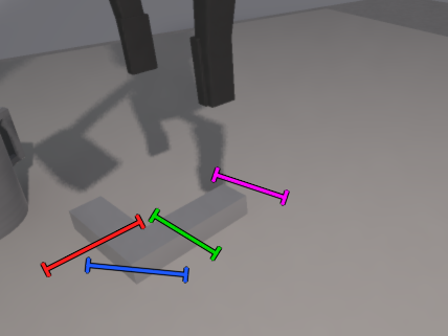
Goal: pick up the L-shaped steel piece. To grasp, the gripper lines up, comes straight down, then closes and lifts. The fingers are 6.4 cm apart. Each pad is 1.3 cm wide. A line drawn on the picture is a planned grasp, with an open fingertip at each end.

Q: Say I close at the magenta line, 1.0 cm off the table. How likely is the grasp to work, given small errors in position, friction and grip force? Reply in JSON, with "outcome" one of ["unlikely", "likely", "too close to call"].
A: {"outcome": "unlikely"}
